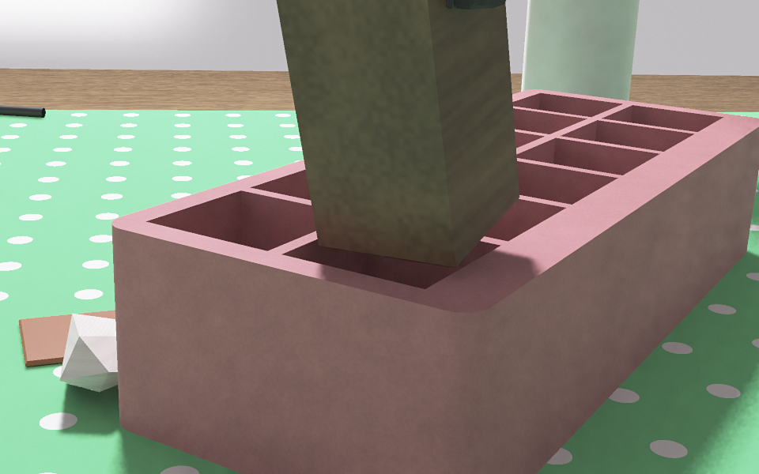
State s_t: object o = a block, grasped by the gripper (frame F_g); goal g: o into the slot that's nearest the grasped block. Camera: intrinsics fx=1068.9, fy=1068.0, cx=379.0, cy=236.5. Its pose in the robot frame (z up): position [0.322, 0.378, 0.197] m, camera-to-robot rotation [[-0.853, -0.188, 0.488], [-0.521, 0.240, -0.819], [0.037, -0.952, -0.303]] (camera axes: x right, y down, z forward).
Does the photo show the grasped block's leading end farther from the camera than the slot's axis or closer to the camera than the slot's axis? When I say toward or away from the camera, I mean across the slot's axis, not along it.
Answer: farther
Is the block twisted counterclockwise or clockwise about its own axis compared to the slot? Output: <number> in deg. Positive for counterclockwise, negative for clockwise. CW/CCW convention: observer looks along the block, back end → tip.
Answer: 2
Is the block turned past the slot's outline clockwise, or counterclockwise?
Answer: counterclockwise
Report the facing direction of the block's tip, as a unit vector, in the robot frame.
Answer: [-0.05, -0.23, -0.97]
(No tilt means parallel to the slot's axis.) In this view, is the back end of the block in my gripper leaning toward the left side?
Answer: Yes
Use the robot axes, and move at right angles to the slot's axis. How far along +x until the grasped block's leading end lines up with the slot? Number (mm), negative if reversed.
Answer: 3.8
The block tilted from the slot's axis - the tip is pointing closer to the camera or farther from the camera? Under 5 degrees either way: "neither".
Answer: farther
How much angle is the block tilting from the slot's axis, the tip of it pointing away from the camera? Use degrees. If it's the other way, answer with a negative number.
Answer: 10
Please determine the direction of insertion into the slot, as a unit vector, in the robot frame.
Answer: [0.00, 0.00, -1.00]
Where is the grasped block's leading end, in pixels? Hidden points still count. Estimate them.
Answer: [421, 224]
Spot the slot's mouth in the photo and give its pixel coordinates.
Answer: [394, 249]
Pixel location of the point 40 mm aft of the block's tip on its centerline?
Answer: [398, 36]
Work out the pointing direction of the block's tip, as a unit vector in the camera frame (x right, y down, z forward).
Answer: [0.13, 0.88, 0.46]
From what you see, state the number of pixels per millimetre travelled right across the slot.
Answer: 4.9
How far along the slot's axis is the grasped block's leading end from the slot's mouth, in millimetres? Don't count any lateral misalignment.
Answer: 5.2 mm
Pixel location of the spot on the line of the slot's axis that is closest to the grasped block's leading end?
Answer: [395, 225]
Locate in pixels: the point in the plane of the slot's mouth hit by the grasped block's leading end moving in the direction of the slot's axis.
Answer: [420, 248]
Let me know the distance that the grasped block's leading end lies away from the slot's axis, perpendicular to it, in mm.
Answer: 5.7 mm
